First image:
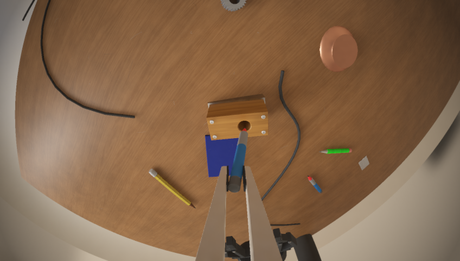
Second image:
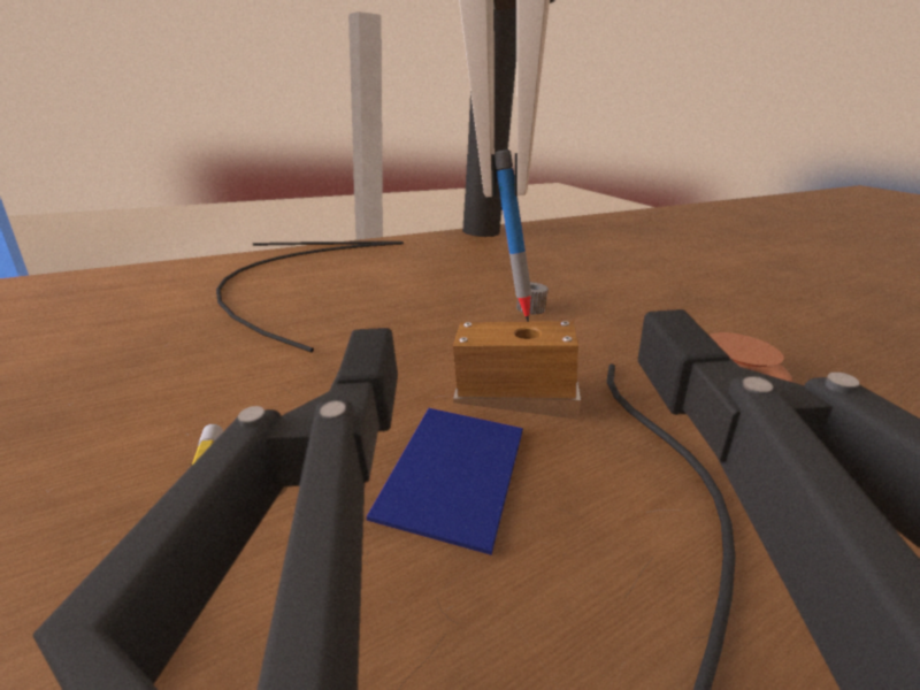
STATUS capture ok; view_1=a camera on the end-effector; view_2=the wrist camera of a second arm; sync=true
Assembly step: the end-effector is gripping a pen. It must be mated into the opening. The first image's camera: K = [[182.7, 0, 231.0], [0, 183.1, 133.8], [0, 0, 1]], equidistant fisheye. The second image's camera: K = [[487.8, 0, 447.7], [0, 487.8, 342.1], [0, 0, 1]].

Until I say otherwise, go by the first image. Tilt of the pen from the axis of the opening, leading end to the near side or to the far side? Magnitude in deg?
Far side, 7 degrees
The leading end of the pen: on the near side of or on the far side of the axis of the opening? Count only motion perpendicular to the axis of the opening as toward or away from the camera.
Near side
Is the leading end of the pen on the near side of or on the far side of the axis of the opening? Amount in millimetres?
Near side, 2.1 mm
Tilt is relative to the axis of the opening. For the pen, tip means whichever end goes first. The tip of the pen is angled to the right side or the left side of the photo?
It is angled to the right side.
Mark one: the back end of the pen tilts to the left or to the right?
left
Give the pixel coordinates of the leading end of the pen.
(245, 127)
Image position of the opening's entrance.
(244, 126)
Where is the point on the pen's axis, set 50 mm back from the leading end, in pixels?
(240, 153)
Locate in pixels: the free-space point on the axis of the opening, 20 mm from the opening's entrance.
(245, 136)
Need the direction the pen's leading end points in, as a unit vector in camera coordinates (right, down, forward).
[0.14, -0.48, 0.87]
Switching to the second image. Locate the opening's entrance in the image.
(527, 332)
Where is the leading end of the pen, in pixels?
(528, 321)
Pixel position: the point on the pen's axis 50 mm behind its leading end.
(515, 235)
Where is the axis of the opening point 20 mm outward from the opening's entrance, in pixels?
(527, 300)
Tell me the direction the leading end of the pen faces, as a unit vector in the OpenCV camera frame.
[0.19, 0.93, 0.31]
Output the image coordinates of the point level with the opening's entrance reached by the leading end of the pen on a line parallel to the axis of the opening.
(528, 331)
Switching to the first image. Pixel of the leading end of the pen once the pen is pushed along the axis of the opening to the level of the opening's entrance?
(244, 124)
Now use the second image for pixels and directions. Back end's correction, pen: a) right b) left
a
